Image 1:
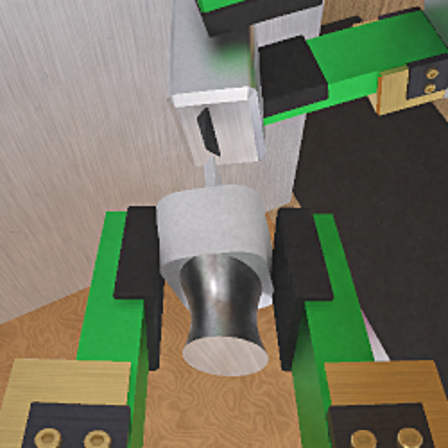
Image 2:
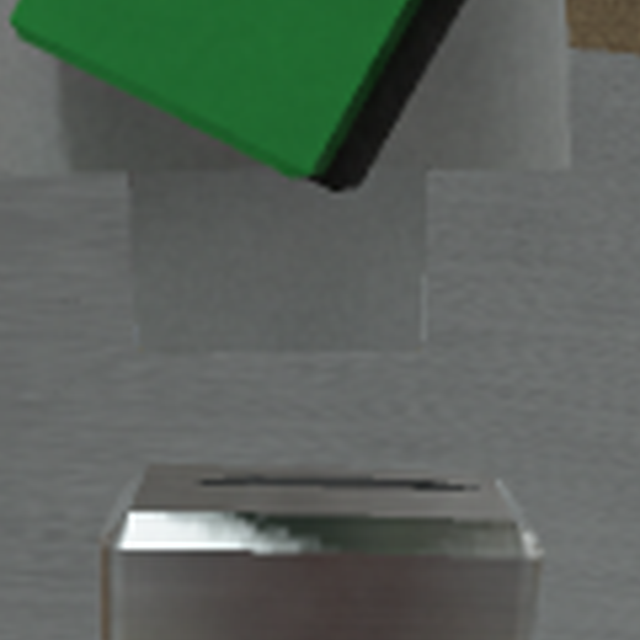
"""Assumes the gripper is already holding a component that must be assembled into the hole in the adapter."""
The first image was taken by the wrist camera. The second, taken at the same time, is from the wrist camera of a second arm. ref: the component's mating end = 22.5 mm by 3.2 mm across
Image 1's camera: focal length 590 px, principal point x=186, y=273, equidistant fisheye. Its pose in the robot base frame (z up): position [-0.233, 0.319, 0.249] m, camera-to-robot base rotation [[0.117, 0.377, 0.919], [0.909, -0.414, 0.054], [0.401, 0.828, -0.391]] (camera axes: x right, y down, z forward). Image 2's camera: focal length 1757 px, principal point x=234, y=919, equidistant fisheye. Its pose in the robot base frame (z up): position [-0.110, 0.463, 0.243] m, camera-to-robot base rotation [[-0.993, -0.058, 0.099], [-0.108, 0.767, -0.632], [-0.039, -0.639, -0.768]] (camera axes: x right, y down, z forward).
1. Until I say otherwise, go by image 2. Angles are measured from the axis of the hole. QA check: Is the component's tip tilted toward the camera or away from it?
The tip is tilted 3° away from the camera.
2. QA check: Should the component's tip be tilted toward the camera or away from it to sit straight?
The tip should be tilted 3° toward the camera.
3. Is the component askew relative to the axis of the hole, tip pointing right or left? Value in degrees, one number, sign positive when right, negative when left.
1
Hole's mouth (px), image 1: x=208, y=133
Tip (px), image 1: x=214, y=176
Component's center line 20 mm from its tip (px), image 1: x=219, y=245
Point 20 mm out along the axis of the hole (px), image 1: x=208, y=198
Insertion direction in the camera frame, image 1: [0.01, -0.93, 0.38]
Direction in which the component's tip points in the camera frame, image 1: [-0.04, -0.93, 0.36]
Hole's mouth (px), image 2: x=338, y=482
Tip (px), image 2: x=279, y=348
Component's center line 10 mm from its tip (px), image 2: x=278, y=223
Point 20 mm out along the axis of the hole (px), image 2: x=344, y=235
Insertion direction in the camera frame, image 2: [-0.01, 0.90, 0.44]
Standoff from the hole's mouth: 11 mm
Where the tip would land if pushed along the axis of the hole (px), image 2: x=277, y=483
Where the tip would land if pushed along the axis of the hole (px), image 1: x=214, y=143
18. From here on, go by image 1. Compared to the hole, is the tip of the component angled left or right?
Left.
